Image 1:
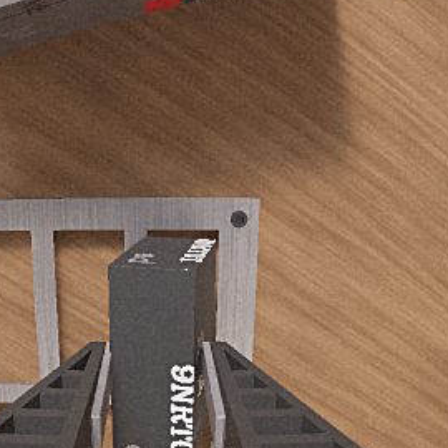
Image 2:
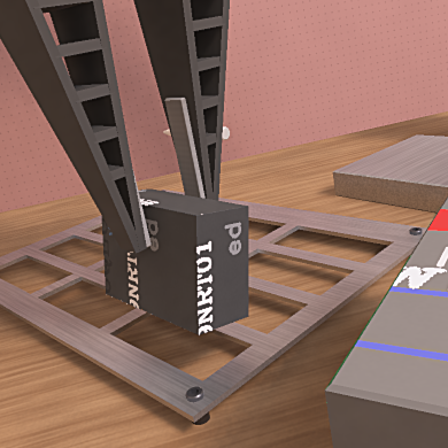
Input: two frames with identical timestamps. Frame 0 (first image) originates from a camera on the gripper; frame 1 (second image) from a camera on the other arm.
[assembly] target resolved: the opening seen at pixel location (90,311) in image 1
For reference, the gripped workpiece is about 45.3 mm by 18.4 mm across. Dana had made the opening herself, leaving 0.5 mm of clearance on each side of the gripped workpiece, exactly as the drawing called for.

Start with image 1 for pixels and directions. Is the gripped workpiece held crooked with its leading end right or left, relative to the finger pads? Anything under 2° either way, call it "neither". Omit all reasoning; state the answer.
right
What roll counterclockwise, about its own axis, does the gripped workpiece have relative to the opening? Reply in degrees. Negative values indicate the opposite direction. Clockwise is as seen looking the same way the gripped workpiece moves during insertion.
0
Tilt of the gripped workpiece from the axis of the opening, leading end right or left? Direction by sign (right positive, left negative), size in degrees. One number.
13
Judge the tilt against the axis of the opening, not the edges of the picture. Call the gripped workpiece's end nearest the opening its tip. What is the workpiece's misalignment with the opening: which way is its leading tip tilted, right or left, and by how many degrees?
Right, 13 degrees
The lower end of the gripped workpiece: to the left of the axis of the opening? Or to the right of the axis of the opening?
right
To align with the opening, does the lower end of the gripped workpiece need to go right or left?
left
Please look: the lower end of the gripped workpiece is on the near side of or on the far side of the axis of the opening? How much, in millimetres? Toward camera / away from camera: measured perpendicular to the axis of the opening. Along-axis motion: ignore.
3.5 mm to the near side
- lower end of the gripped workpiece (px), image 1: (179, 323)
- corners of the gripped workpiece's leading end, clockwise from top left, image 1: (144, 236), (216, 239), (211, 404), (145, 397)
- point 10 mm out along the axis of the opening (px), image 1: (86, 323)
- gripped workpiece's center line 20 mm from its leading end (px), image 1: (162, 351)
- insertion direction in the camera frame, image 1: [0.00, -0.27, 0.96]
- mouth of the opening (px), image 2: (235, 301)
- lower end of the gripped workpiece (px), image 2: (173, 304)
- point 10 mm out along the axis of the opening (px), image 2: (230, 274)
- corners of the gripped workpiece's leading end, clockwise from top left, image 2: (105, 294), (153, 281), (248, 316), (198, 335)
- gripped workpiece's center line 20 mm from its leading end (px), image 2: (171, 239)
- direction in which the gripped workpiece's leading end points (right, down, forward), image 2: [0.00, 0.98, 0.20]
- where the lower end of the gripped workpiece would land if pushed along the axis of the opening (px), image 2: (181, 337)
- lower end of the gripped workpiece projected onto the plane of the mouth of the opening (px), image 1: (177, 309)
